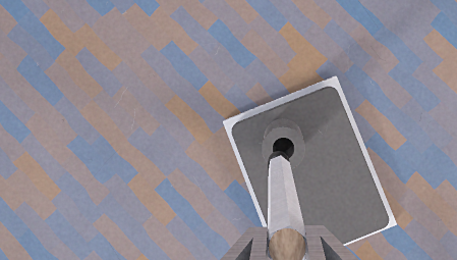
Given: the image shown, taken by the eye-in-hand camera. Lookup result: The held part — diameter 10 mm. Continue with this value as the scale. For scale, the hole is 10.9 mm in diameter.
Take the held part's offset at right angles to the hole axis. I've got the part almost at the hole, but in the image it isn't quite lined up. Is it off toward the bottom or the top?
bottom

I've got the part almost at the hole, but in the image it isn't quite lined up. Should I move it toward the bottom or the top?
top

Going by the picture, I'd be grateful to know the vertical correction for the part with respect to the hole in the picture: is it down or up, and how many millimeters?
Up, 3.4 mm

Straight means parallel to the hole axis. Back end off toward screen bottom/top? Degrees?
Toward screen top, 2°

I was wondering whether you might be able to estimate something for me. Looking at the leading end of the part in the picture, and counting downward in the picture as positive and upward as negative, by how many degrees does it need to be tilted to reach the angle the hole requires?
-2°

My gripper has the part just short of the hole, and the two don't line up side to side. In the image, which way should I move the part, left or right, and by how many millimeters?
Right, 2.4 mm

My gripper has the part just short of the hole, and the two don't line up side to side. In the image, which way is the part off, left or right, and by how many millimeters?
Left, 2.4 mm

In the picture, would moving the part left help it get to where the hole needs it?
No
